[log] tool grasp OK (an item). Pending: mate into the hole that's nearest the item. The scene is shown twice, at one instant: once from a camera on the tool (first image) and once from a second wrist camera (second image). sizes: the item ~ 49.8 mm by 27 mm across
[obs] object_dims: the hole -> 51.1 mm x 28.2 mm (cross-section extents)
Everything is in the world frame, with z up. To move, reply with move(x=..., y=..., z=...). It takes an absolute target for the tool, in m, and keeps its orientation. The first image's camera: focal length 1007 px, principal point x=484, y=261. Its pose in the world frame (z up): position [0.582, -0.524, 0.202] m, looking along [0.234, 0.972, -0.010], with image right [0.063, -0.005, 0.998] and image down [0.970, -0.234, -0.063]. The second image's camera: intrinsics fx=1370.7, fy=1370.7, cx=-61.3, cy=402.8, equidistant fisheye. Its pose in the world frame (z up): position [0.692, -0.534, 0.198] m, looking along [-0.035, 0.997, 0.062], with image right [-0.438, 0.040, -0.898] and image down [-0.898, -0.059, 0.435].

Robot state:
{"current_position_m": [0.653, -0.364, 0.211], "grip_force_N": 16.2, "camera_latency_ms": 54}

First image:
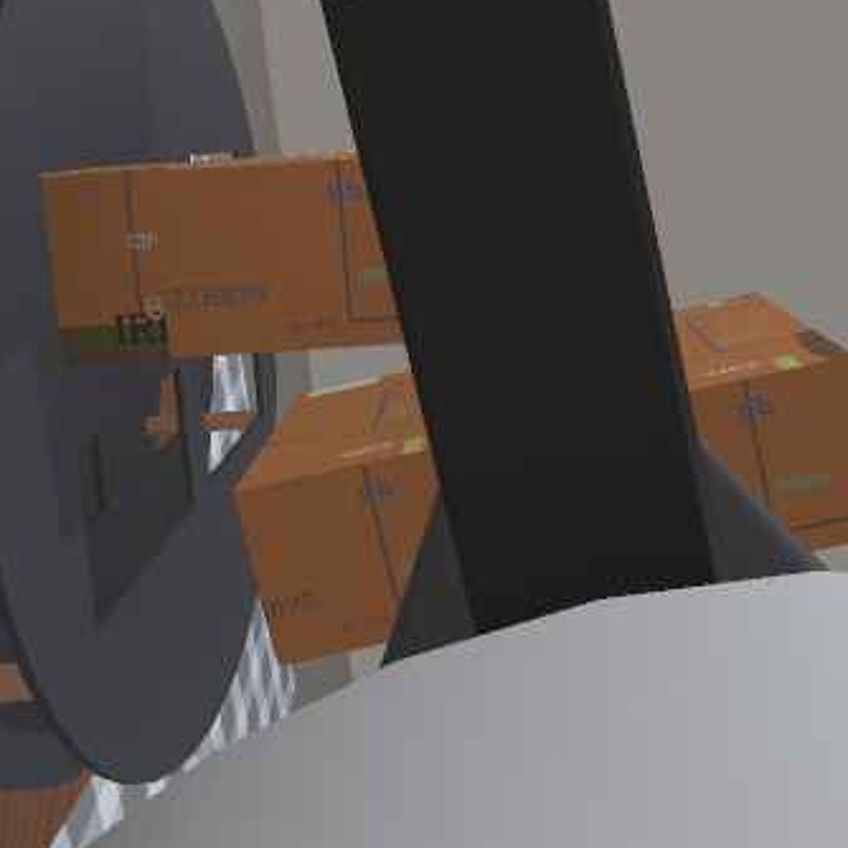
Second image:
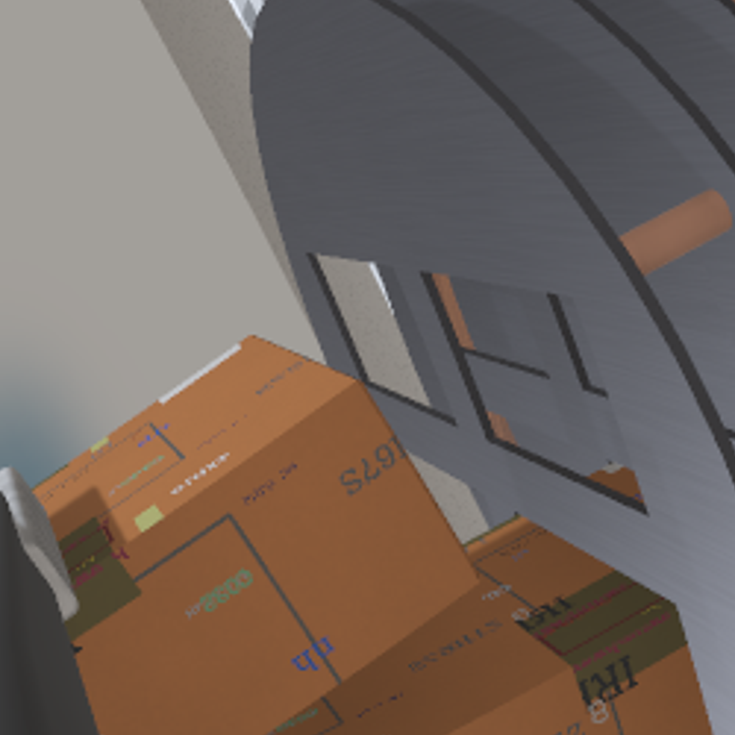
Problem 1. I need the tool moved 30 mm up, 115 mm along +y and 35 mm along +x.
move(x=0.688, y=-0.249, z=0.241)
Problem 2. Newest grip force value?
16.2 N
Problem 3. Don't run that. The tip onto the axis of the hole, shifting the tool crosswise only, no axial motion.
move(x=0.649, y=-0.358, z=0.211)
